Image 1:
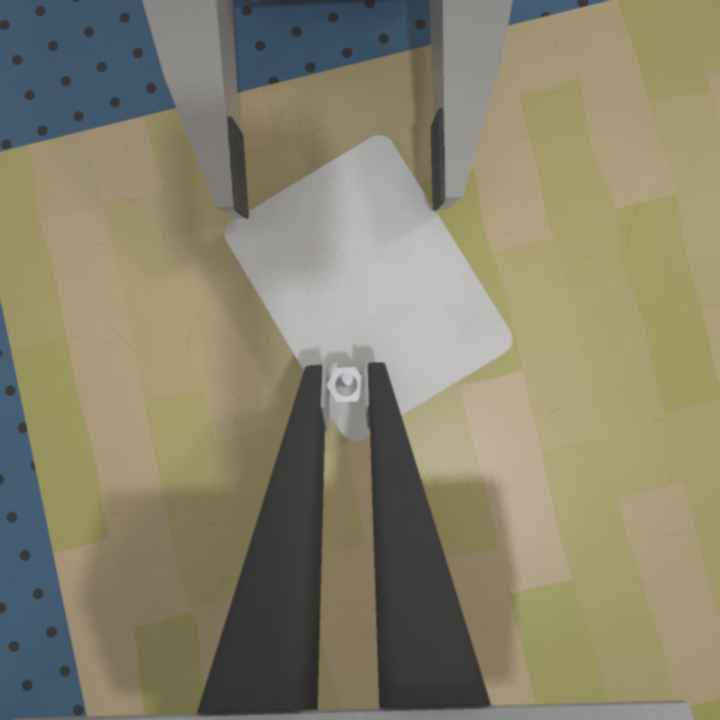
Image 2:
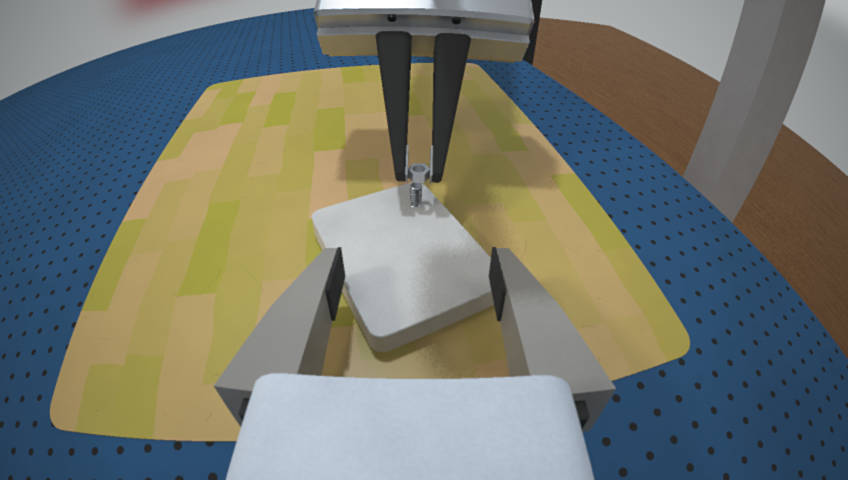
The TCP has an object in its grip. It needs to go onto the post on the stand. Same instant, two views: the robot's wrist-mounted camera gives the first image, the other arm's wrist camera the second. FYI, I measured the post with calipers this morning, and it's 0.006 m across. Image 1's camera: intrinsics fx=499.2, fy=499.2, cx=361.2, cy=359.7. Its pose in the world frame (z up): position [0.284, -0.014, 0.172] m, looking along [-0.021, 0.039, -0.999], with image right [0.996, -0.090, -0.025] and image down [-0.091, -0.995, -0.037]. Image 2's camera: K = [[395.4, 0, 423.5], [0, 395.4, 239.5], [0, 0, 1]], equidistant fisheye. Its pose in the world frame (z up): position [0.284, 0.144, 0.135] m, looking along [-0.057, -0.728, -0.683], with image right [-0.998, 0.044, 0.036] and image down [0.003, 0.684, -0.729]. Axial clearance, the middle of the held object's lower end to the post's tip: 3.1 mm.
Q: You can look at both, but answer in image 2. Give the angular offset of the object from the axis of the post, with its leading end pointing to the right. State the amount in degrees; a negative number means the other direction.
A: 0
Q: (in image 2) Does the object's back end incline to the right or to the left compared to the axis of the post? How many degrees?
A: 0°
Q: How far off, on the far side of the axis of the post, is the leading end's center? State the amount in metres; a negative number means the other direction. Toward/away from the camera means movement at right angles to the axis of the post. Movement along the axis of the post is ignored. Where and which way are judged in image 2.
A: +0.0023
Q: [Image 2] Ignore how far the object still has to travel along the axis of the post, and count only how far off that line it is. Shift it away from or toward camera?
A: Toward
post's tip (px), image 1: (351, 376)
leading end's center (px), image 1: (347, 384)
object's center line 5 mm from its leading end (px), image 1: (346, 384)
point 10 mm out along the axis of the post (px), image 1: (349, 376)
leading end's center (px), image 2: (418, 177)
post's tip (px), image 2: (416, 185)
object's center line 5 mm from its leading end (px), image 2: (418, 168)
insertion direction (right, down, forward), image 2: [-0.04, 0.73, 0.68]
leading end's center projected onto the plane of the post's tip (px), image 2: (418, 182)
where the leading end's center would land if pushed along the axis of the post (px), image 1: (347, 384)
